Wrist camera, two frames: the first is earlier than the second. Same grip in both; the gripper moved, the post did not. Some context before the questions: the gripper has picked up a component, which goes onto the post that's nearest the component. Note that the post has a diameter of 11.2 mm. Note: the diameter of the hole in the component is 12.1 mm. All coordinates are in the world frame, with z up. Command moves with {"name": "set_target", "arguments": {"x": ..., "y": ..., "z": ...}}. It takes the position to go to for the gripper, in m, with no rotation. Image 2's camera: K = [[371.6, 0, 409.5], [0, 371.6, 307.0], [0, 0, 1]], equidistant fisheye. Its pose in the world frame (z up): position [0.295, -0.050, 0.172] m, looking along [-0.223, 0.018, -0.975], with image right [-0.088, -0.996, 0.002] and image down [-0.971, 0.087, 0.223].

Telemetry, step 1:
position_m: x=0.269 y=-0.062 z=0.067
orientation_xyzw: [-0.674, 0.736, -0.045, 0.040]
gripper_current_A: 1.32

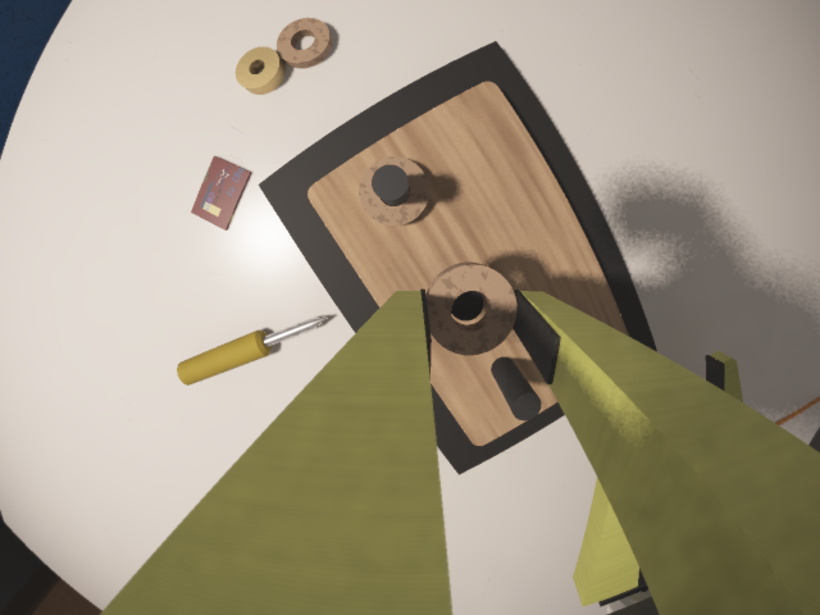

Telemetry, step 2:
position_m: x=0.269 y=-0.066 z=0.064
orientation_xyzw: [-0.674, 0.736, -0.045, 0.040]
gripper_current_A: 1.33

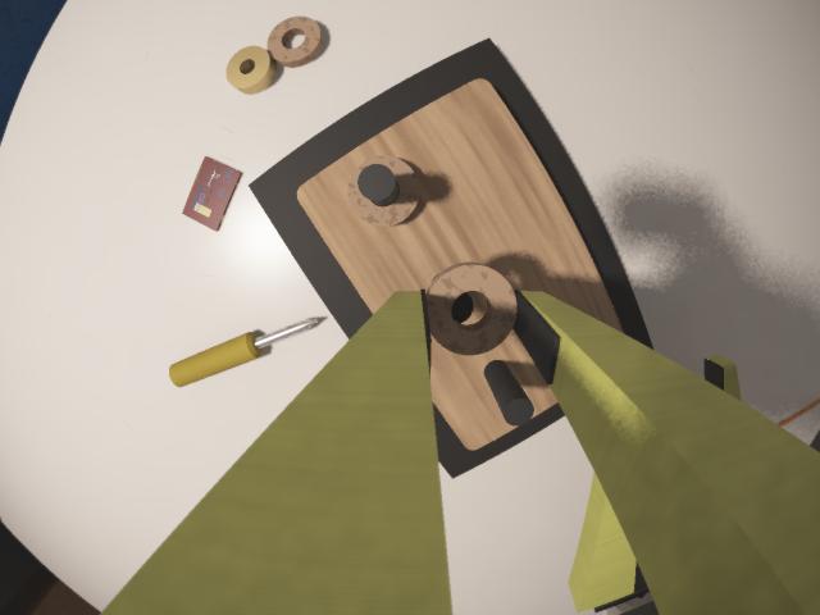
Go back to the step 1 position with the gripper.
{"name": "set_target", "arguments": {"x": 0.269, "y": -0.062, "z": 0.067}}
